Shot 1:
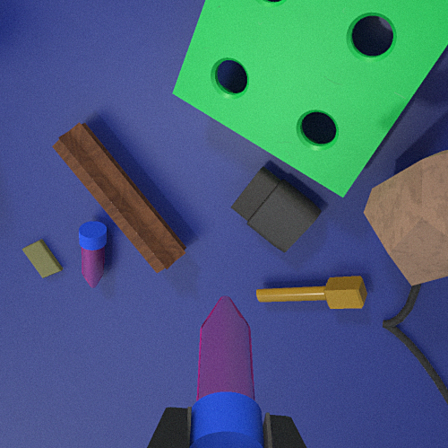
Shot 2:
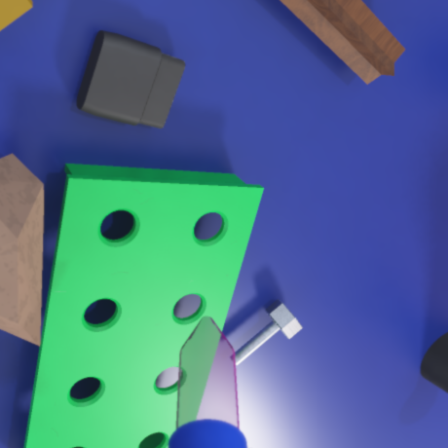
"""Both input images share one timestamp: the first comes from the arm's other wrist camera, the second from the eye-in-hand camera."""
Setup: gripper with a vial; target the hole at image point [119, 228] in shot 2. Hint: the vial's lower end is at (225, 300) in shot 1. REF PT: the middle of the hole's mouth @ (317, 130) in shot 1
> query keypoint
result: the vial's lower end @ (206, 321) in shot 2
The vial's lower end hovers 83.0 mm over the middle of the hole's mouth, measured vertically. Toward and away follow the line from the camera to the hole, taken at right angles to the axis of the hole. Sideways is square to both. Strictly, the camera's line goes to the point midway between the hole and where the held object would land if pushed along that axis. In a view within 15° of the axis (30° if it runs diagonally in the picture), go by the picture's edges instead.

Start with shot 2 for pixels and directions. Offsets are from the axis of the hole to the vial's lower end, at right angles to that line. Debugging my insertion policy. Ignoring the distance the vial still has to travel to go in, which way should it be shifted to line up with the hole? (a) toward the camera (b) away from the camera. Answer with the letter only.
b

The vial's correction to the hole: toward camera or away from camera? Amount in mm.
Away from camera, 17.2 mm.

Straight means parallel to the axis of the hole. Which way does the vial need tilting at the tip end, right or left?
Left

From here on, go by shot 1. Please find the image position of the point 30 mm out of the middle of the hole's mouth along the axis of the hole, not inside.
(292, 162)

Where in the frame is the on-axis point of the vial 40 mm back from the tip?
(226, 434)

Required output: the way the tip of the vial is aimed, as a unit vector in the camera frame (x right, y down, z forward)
[0.00, -0.50, 0.87]

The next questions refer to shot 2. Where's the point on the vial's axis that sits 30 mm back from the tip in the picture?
(207, 421)

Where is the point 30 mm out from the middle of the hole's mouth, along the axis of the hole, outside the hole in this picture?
(145, 268)

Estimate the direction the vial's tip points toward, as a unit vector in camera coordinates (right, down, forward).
[0.00, -0.50, 0.87]

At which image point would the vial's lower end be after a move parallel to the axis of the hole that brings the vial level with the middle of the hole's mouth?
(111, 186)

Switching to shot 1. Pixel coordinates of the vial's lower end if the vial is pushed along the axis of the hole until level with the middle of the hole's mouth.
(311, 172)
